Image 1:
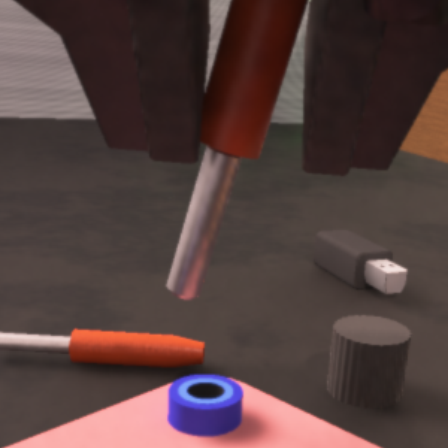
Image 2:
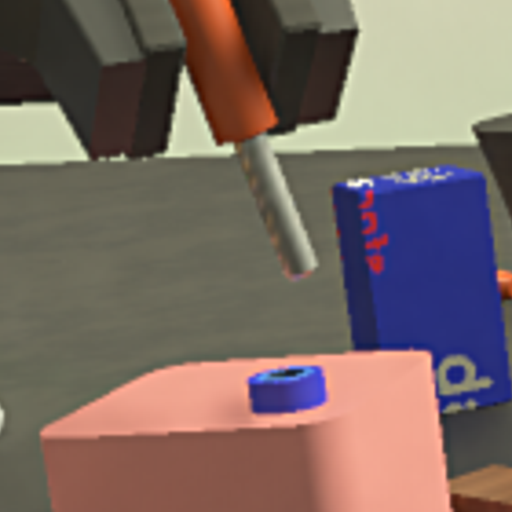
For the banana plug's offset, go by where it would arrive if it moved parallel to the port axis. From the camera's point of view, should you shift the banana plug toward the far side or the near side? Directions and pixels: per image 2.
The far side
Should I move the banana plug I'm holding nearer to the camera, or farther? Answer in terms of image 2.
I should move it farther.
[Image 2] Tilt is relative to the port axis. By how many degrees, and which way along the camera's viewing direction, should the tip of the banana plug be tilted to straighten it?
4.7° toward the camera
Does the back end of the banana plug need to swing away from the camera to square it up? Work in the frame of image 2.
Yes
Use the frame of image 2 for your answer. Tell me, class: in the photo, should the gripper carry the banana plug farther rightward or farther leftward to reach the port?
It should carry it farther leftward.
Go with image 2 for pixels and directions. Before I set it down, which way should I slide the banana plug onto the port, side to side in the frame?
Left
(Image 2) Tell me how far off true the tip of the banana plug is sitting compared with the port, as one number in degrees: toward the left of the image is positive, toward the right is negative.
-13.4°
